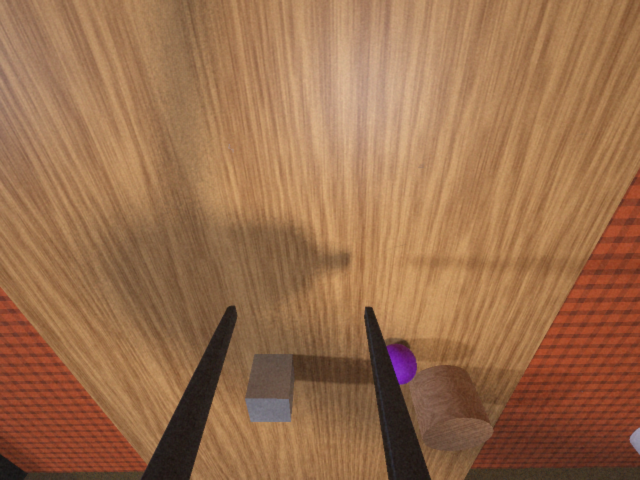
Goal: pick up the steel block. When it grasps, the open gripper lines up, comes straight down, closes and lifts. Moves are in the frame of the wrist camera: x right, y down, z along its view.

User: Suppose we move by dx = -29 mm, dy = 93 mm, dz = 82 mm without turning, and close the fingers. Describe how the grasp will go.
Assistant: It's held firmly, and lifts cleanly.

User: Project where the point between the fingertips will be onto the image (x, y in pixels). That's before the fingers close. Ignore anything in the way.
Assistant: (270, 404)

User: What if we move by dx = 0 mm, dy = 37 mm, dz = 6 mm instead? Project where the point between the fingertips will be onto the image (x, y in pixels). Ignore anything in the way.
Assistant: (301, 376)
